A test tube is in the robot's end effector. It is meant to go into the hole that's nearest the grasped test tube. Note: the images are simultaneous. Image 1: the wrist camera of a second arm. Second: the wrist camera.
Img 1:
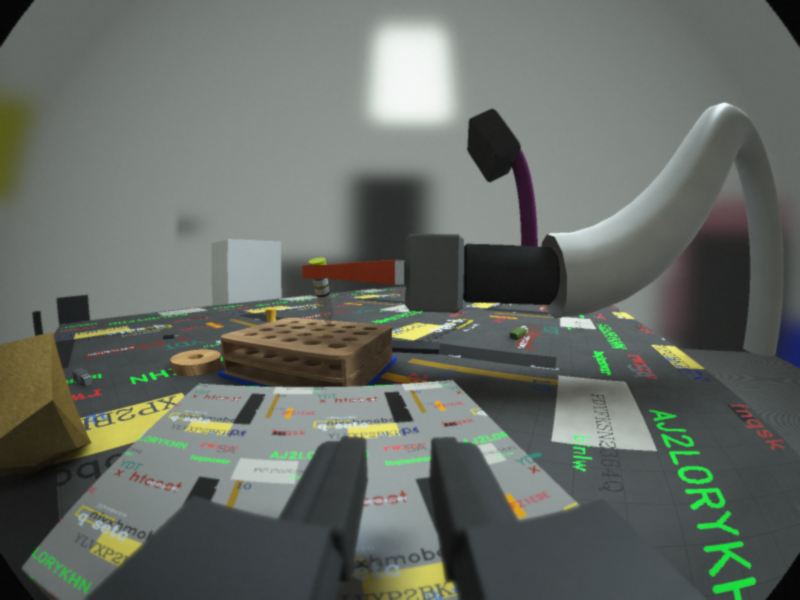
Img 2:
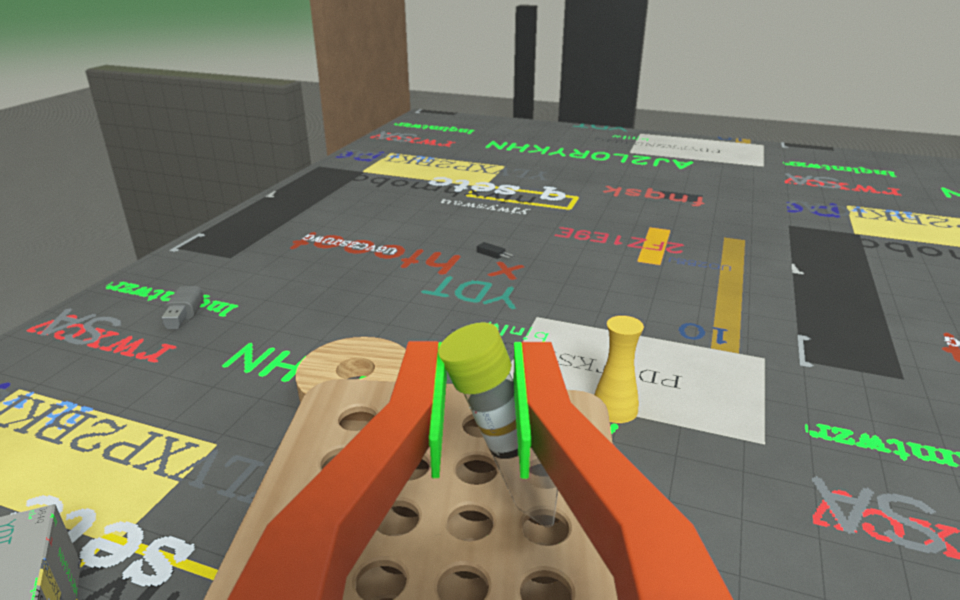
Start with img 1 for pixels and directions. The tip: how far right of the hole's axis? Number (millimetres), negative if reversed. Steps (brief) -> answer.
Tip at (329, 324), hole at (328, 325)
Gap along the axis ≈ 0.7 mm
Pushed straight in, it lands at (329, 325)
Its miss has a component of 0.3 px right
Scale that way ≈ 1.03 px/mm
Offset = 0.3 / 1.03 = 0.3 mm
=> 0.3
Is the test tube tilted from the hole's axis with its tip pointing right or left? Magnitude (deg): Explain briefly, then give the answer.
Tip at (329, 324)
50 mm back along its center line: (319, 276)
If it were straight, that would be at (328, 272)
The difference has a component of 8.4 px left
At about 1.07 px/mm, that's 8.4 / 1.07 = 7.9 mm
Its top leans asin(7.9 / 50) = 9° that way, so its tip points right
=> right, 9 deg
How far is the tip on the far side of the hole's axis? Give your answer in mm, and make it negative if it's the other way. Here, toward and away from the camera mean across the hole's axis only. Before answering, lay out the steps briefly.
Img 1: tip at (329, 324), hole at (328, 325)
Img 2: tip at (548, 523), hole at (545, 525)
Let g be the gap along the axis, d the offset away from img 1's camera, and s the offset to the right in img 1
s ≈ 0.3 mm
In img 1 it looks 0.8 mm out along the axis: 0.98 g + 0.19 d = 0.8
In img 2 it looks 0.8 mm across the axis (right is positive): 0.84 d + 0.54 s = 0.8
Solving: g = 0.7 mm, d = 0.8 mm
=> 0.8
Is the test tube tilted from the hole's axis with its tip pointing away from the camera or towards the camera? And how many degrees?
away, 18 deg
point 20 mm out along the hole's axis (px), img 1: (328, 304)
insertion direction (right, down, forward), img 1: [-0.01, 0.99, 0.11]
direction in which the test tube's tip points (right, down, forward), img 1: [0.07, 0.90, 0.43]
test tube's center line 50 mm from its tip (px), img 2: (488, 388)
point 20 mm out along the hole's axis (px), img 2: (549, 472)
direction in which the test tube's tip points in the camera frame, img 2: [0.34, 0.82, 0.45]
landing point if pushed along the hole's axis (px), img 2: (548, 524)
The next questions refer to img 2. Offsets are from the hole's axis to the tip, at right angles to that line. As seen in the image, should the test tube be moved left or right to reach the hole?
Left
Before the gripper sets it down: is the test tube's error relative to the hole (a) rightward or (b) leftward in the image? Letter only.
a
